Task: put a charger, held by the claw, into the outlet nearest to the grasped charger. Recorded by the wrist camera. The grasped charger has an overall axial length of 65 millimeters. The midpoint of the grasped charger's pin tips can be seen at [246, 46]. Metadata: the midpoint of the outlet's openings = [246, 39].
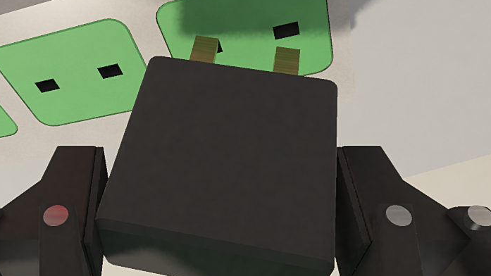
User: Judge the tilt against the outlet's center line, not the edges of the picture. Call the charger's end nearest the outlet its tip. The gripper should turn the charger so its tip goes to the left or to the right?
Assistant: So the tip goes to the left.
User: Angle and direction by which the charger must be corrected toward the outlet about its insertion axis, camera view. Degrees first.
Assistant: 19° counterclockwise
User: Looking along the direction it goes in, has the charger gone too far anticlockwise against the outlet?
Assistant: No
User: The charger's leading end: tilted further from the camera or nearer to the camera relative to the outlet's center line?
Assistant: Nearer
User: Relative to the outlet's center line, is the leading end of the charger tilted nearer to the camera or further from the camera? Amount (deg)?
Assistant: 2° nearer
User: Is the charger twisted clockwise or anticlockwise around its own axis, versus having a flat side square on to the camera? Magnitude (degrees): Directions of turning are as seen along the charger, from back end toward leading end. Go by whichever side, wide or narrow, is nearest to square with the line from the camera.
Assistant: 1° anticlockwise
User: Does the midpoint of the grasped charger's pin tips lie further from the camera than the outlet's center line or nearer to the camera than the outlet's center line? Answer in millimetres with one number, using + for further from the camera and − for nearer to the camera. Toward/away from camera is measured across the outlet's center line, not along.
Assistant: -1.5
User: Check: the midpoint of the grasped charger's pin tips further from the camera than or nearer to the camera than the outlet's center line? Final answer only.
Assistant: Nearer
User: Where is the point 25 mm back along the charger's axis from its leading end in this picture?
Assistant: [234, 115]
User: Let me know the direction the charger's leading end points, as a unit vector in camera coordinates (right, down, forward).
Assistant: [0.21, -0.78, 0.58]
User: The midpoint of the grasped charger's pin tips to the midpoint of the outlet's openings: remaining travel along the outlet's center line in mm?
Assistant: 4.9 mm
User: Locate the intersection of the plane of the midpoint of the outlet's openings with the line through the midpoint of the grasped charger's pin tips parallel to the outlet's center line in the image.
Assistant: [245, 35]
